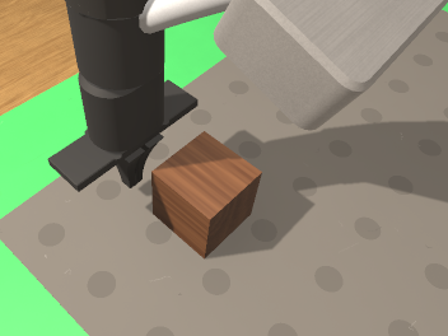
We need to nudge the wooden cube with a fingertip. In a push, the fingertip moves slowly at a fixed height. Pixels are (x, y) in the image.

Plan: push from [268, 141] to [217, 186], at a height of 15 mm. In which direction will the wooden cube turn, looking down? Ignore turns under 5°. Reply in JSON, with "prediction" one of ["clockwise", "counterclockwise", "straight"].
{"prediction": "straight"}
